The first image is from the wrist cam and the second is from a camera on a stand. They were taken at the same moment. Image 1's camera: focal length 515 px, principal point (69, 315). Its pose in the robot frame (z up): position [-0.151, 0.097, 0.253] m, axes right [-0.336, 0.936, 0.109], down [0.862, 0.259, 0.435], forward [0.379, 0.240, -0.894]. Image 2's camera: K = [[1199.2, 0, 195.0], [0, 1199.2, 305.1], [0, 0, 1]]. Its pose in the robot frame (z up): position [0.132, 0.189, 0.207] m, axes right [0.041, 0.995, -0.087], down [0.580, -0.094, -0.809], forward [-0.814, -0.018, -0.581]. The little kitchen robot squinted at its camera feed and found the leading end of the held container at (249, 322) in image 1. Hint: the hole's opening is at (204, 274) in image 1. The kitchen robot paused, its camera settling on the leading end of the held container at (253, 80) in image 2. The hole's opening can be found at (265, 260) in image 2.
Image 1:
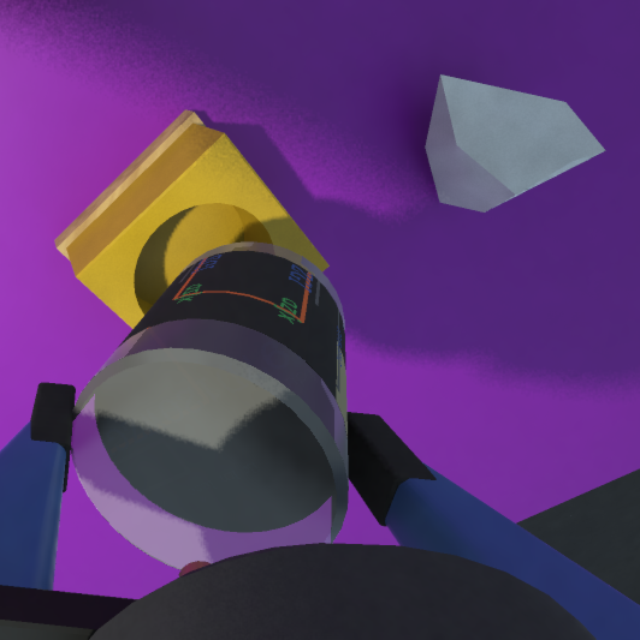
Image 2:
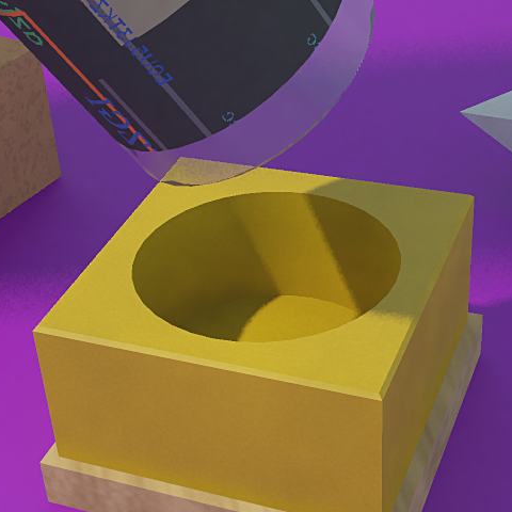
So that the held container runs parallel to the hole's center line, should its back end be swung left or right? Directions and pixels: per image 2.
Right
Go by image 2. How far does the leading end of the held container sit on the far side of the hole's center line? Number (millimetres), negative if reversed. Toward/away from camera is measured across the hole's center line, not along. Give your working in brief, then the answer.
Image 2: leading end at (253, 80), hole at (265, 260)
Image 1: leading end at (249, 322), hole at (204, 274)
Let g be the gap along the axis, d the offset away from image 2's camera, and s the offset to the right in image 2
s ≈ 0.1 mm
In image 2 it looks 38.1 mm out along the axis: 0.83 g + 0.55 d = 38.1
In image 1 it looks -0.2 mm across the axis (right is positive): 0.92 d + 0.38 s = -0.2
Solving: g = 46.1 mm, d = -0.3 mm
Answer: -0.3
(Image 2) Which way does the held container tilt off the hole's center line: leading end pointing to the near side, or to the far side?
Far side
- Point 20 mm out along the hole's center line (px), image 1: (222, 293)
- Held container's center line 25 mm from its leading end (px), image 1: (237, 352)
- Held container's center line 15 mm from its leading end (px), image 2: (213, 30)
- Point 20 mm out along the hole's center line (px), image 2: (260, 185)
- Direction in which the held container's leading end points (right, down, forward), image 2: [0.57, 0.55, 0.61]
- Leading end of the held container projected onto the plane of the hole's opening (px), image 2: (265, 260)
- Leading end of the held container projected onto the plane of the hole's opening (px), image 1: (204, 275)
